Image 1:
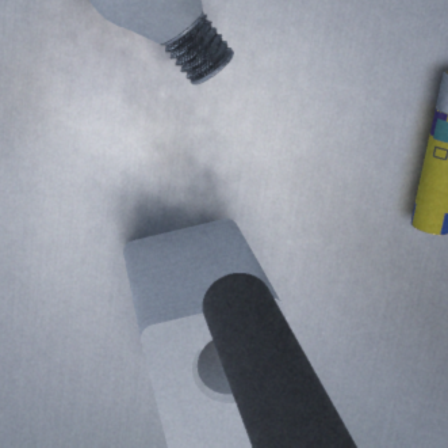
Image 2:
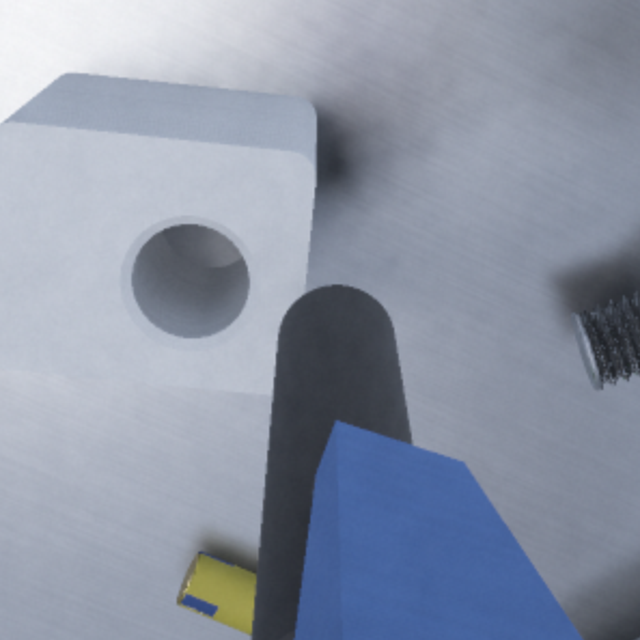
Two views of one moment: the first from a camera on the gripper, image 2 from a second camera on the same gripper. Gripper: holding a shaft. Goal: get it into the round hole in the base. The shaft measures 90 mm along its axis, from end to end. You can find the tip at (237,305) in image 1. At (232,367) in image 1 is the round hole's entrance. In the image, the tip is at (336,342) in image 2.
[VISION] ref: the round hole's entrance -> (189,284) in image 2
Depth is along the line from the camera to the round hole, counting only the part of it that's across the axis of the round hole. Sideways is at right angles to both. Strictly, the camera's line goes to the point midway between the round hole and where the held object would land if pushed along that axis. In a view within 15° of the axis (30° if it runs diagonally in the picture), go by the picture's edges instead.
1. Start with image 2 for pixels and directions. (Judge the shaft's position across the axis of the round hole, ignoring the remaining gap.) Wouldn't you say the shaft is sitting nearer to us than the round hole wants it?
No
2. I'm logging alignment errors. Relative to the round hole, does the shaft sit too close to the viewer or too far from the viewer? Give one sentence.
It sits too far from the viewer.
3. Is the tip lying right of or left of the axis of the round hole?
right
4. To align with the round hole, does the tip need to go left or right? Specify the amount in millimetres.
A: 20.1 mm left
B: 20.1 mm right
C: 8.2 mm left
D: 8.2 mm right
A
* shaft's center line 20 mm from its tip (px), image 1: (259,352)
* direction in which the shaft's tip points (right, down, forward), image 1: [-0.01, -0.25, 0.97]
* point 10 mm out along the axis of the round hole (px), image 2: (183,305)
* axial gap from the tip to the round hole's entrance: 8.5 mm
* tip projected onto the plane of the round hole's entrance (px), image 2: (335,323)
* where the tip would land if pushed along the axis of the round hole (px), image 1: (229,287)
